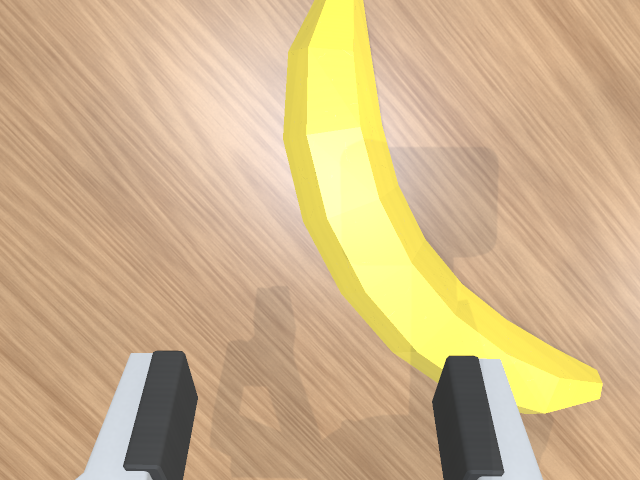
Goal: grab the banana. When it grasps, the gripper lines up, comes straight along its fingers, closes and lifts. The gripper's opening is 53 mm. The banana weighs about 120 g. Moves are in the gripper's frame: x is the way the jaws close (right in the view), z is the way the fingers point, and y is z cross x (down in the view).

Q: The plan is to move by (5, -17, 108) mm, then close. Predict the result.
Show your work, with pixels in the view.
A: Open fingertips: (256, 61) and (415, 64)
Their height above the table: 16 mm
Way in: clear.
The fingers overlap it by 22 mm from their tips.
Width at the pads: 30 mm
Once gripped, the pads press on it about 10° from head-on.
Weight: about 120 g
Center of mass: (406, 250)
The pads can hold that.
Answer: It's held firmly, and lifts cleanly.
